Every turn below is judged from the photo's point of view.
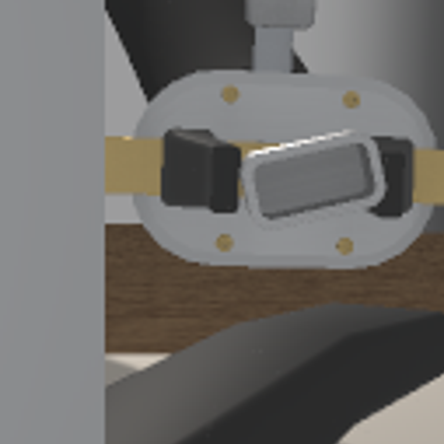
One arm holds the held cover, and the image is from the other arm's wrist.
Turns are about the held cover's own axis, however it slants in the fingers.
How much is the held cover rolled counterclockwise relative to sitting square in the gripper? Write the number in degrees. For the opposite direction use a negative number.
15
